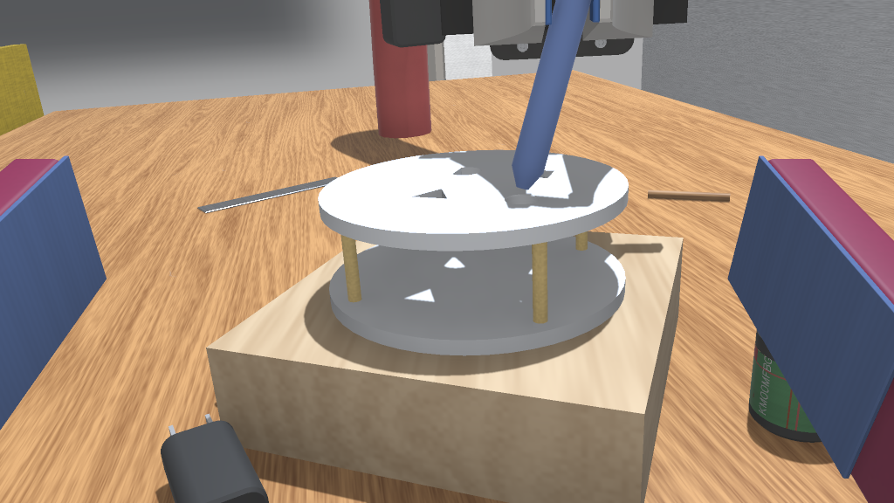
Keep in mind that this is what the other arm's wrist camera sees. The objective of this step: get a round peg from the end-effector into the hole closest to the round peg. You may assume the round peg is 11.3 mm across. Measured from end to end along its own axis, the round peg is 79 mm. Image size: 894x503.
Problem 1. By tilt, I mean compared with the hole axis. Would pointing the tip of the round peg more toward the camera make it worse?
Yes
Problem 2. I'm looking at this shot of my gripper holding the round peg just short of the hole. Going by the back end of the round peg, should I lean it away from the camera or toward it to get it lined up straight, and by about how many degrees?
Toward the camera, 12°
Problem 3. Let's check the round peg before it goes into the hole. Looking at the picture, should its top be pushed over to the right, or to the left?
Left
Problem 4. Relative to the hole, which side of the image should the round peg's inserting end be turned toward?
Right
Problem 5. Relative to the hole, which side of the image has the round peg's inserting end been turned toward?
Left
